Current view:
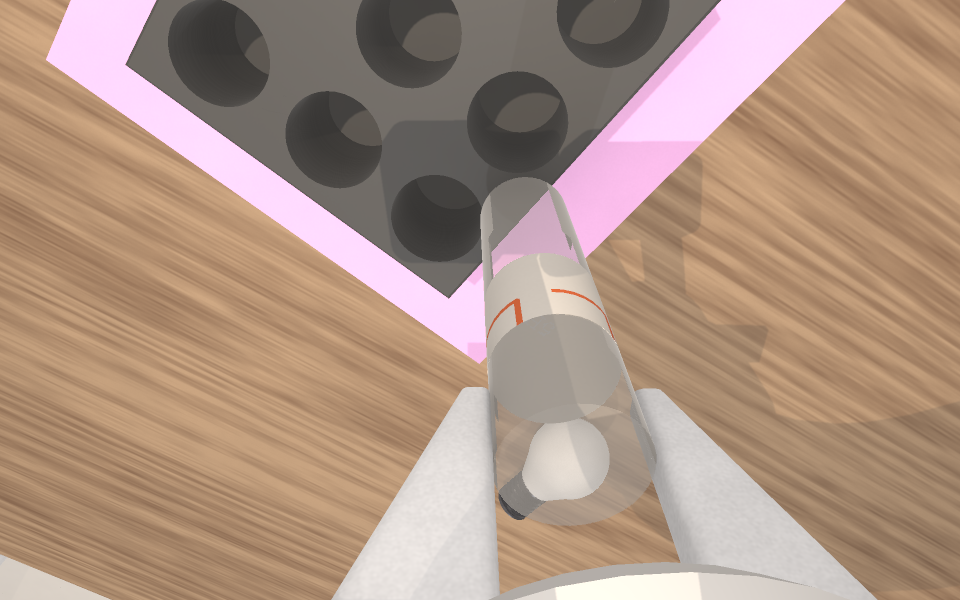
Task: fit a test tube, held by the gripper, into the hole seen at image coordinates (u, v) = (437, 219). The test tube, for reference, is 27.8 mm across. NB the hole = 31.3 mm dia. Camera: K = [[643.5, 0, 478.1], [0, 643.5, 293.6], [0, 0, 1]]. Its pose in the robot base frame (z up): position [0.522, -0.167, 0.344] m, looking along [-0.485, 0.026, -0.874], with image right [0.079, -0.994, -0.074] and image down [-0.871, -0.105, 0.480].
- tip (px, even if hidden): (523, 217)
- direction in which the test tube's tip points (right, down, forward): [-0.02, -0.48, 0.87]
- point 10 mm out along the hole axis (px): (433, 231)
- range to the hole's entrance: 21.8 cm
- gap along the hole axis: 6.5 mm
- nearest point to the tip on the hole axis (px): (434, 227)
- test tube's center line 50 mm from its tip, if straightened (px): (520, 292)
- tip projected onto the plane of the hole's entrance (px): (523, 210)
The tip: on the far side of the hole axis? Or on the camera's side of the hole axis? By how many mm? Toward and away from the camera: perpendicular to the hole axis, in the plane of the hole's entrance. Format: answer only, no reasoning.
camera's side, 9.3 mm
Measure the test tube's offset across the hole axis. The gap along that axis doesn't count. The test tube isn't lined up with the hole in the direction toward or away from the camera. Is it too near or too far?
Too near
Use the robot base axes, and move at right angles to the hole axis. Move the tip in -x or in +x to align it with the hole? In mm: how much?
-x, 6.5 mm
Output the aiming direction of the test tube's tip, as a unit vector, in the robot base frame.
[0.00, 0.09, -1.00]
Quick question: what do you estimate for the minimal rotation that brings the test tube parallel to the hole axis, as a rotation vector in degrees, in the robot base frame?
[-5, 0, 0]
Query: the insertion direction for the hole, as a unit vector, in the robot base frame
[0.00, 0.00, -1.00]
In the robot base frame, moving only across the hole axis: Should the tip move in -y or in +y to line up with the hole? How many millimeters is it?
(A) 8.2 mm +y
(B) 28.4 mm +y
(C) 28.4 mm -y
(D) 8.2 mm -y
B
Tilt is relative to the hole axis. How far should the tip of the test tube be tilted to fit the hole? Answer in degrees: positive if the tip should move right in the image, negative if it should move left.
+5.1°
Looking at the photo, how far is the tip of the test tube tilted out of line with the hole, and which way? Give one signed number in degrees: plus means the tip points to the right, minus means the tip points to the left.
-5.1°
